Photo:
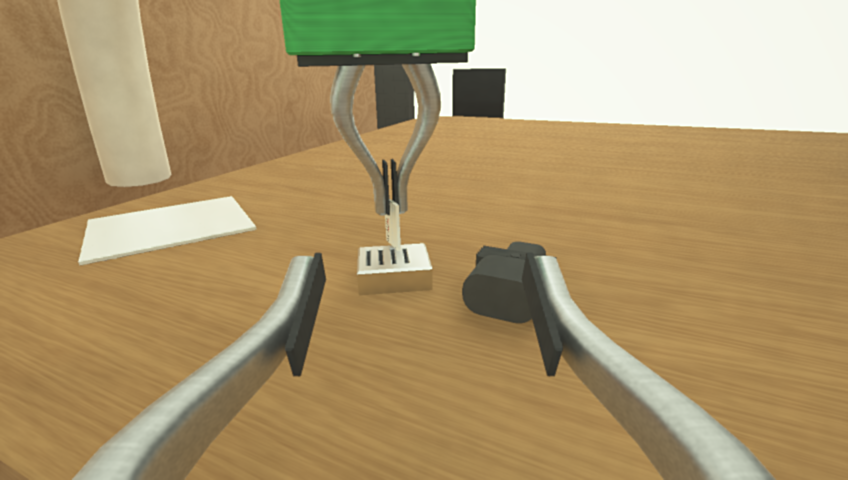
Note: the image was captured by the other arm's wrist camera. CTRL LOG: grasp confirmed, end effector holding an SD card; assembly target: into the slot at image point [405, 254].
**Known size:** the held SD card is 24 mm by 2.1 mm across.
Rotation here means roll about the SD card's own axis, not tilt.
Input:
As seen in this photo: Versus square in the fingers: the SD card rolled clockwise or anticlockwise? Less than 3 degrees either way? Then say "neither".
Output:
Anticlockwise
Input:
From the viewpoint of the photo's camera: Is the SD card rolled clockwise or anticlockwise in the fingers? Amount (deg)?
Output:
9 degrees anticlockwise
